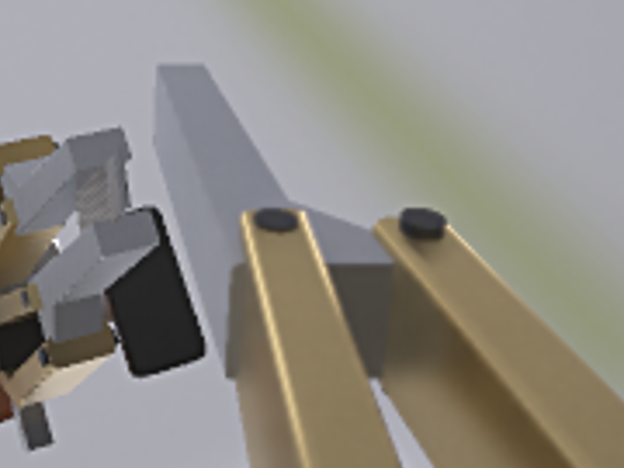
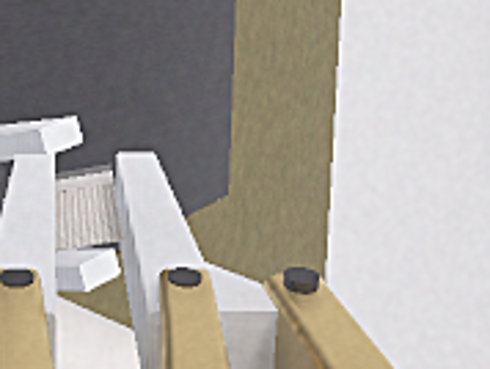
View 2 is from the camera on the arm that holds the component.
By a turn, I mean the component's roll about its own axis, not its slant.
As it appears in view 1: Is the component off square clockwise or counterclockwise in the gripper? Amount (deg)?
clockwise, 10°
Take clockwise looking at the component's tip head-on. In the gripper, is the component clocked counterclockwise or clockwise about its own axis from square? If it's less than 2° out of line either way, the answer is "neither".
clockwise
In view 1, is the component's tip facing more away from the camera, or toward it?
toward
